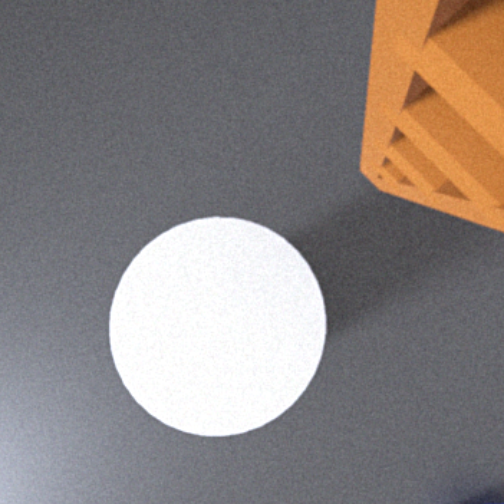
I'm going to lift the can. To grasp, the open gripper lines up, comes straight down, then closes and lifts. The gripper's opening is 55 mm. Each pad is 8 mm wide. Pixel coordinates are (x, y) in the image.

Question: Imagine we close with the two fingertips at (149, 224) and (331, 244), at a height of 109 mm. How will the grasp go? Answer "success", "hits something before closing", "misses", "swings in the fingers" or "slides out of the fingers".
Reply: slides out of the fingers
